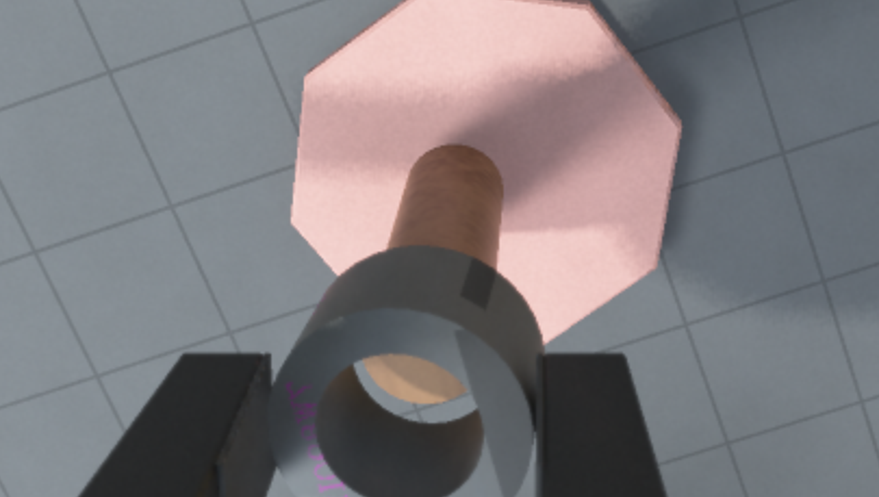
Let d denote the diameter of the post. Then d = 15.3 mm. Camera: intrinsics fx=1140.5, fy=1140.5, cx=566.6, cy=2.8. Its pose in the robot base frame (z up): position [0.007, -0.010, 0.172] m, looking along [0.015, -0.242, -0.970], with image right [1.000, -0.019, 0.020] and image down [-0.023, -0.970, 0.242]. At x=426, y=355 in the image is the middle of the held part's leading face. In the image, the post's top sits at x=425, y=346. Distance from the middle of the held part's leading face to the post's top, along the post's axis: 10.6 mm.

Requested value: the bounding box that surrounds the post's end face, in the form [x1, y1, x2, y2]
[360, 288, 489, 403]
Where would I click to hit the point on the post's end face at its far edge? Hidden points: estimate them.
x=415, y=402
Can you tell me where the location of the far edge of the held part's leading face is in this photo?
x=407, y=458
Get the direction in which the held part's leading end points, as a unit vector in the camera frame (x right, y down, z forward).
[0.07, -0.22, 0.97]
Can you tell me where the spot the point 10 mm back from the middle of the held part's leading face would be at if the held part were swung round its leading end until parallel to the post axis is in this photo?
x=416, y=409
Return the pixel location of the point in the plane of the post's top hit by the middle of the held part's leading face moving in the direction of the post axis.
x=435, y=305
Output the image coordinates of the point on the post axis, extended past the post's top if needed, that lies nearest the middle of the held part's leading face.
x=415, y=398
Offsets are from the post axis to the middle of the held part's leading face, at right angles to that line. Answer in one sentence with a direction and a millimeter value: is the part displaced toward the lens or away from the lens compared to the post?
It is displaced 5.4 mm toward the lens.
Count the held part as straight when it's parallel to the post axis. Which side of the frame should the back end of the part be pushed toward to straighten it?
Right
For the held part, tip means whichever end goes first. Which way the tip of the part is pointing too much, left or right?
It points too much to the right.
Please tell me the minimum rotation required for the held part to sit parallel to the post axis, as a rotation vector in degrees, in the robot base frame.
[1, 5, 0]
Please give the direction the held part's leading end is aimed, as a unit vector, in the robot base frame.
[0.09, -0.03, -1.00]
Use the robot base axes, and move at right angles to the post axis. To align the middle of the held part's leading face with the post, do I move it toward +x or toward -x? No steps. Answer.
-x
